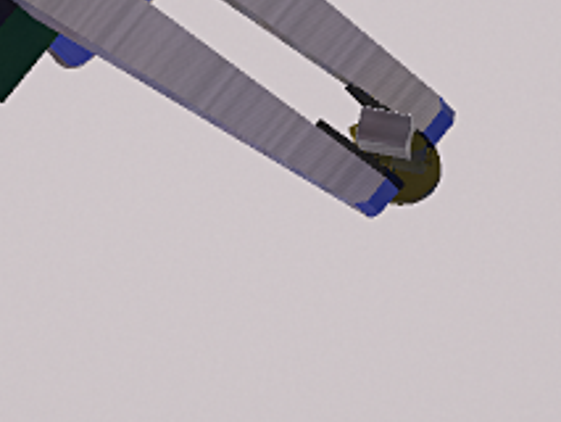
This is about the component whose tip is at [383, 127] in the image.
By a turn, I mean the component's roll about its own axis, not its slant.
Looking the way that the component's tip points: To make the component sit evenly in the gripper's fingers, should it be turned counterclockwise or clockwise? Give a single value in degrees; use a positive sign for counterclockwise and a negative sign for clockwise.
27

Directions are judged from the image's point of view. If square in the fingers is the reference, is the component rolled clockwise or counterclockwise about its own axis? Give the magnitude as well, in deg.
counterclockwise, 27°

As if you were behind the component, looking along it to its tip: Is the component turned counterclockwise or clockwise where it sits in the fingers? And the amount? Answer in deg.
clockwise, 27°

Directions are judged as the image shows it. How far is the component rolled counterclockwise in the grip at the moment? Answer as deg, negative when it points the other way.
27

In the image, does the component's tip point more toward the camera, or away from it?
toward
